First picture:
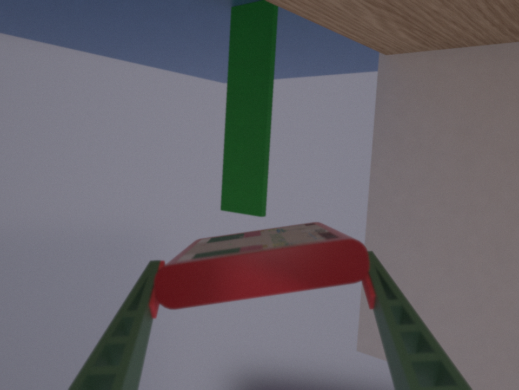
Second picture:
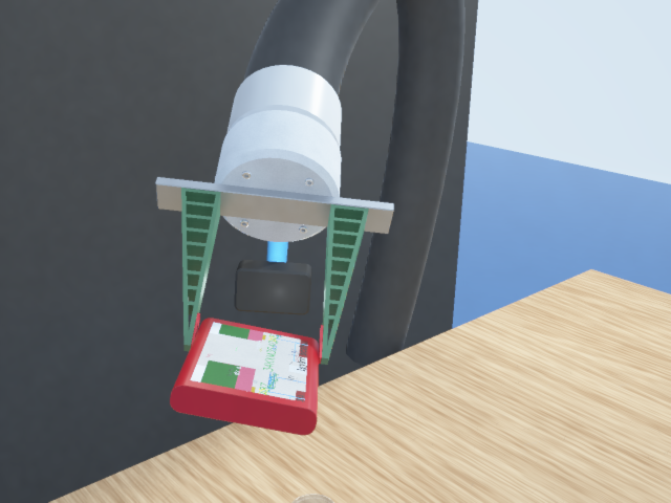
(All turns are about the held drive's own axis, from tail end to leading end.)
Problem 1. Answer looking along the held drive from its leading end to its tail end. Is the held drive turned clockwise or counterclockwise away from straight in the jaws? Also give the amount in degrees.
Clockwise, 6 degrees
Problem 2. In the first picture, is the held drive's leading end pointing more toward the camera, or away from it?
Away
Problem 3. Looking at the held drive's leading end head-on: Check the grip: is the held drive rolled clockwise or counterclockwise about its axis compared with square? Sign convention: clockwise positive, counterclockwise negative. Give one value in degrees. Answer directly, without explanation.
6
